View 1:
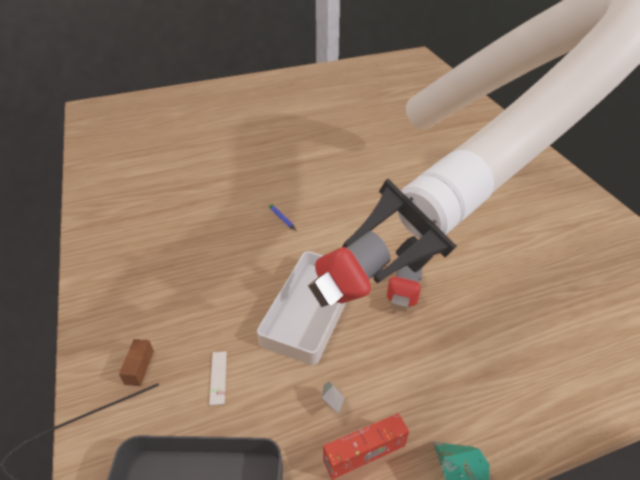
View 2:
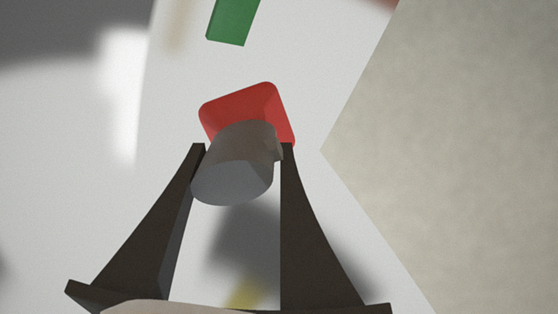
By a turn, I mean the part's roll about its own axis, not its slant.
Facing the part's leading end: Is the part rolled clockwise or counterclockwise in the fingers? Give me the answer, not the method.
Clockwise

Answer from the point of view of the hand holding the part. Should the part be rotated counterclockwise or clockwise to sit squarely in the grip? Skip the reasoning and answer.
Clockwise
